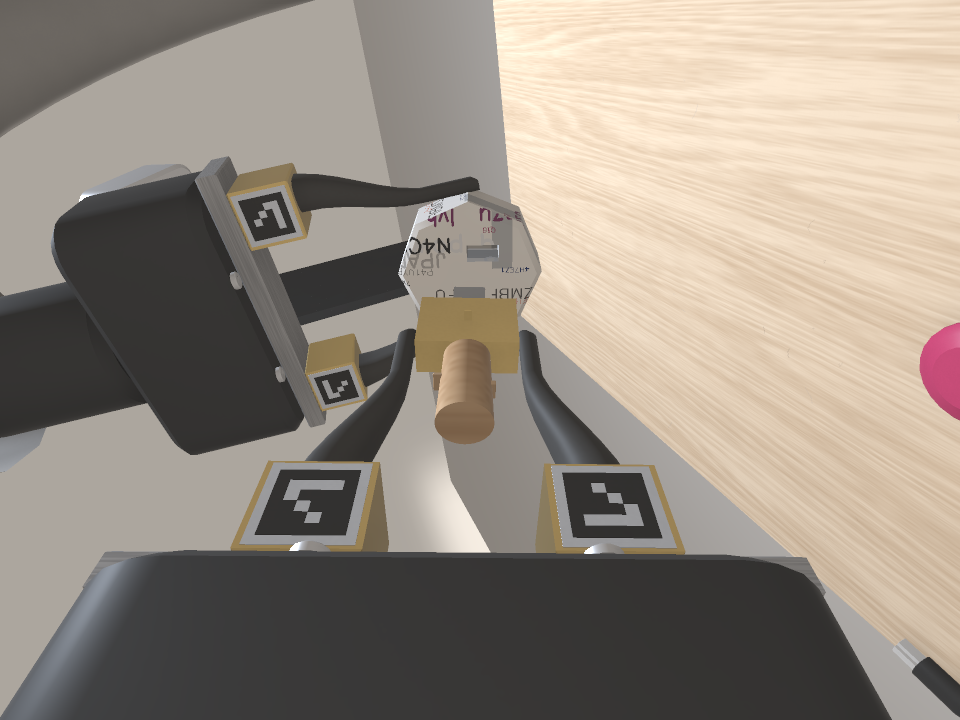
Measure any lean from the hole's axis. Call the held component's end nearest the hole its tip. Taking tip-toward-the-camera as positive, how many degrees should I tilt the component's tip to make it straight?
-2.7 degrees
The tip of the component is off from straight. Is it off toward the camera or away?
toward
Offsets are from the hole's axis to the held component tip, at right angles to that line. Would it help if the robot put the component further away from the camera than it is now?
No
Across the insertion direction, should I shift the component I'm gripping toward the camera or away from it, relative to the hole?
I should shift it toward the camera.
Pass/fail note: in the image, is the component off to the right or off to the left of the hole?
Off to the left
